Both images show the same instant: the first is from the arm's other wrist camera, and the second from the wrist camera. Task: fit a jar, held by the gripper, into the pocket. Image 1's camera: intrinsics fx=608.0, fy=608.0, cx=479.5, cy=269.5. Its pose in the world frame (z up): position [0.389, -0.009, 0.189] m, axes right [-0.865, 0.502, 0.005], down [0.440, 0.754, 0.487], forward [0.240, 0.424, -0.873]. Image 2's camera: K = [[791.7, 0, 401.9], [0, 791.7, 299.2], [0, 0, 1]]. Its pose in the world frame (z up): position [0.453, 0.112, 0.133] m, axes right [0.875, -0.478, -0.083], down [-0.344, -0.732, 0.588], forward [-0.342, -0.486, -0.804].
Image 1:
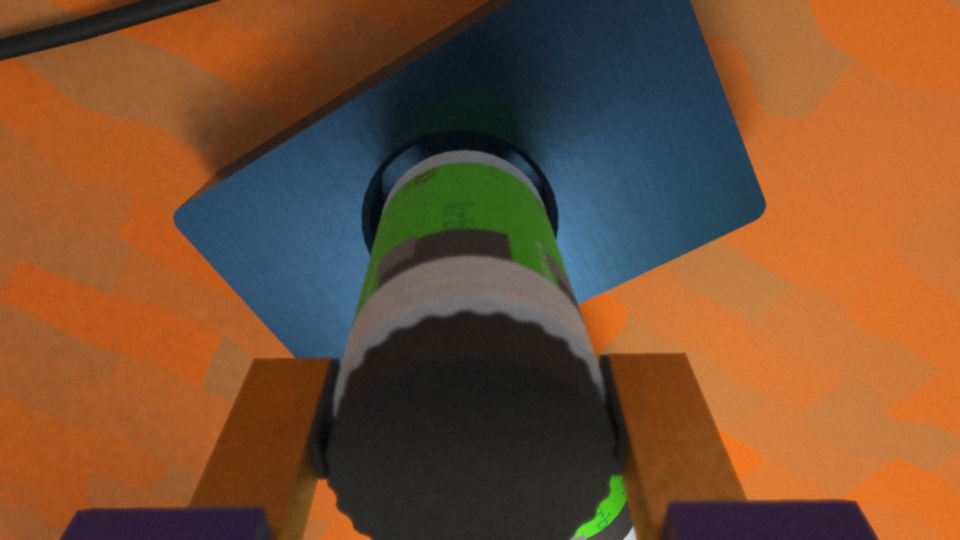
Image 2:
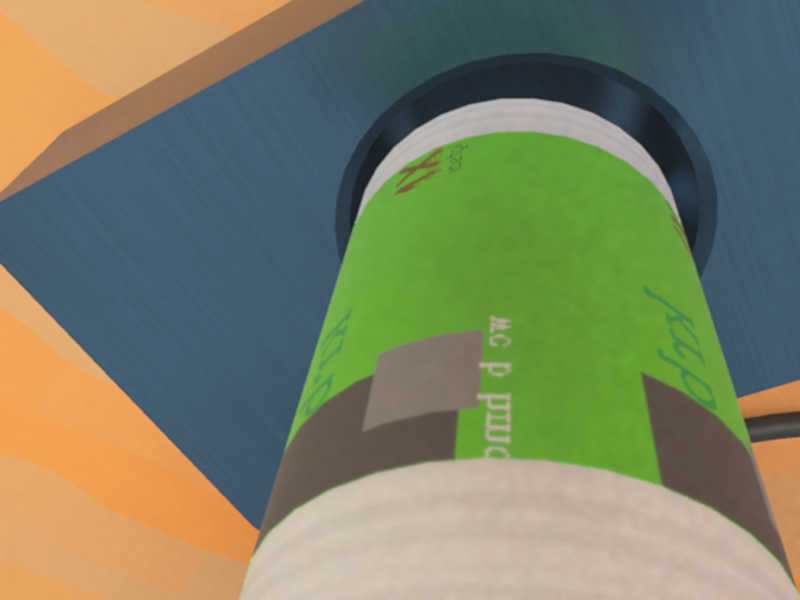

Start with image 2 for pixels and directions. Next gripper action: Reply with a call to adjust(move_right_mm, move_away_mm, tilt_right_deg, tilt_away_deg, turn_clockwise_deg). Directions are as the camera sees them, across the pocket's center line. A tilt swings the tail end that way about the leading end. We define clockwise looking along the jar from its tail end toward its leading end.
adjust(1.2, 0.2, 2, -1, 0)

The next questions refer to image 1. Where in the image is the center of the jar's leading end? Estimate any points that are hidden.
(464, 227)

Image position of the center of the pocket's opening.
(460, 226)

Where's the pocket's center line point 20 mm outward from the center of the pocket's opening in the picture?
(458, 259)

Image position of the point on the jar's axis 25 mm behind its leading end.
(465, 269)

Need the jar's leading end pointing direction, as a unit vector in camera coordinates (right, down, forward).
[-0.04, -0.47, 0.88]

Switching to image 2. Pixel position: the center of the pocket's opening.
(520, 238)

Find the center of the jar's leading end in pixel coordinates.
(512, 241)

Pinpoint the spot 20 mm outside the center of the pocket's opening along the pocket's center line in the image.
(526, 319)

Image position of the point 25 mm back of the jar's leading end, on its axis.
(512, 350)

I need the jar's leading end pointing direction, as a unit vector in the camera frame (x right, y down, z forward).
[0.11, -0.60, 0.79]

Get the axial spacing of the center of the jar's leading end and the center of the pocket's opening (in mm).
1 mm

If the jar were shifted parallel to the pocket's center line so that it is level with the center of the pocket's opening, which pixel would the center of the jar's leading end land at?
(512, 238)

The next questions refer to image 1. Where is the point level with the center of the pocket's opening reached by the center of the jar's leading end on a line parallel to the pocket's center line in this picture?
(464, 226)

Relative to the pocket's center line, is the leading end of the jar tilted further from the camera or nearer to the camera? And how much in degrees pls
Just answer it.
further, 1°

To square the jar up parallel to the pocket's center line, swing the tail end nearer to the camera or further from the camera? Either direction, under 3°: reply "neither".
neither
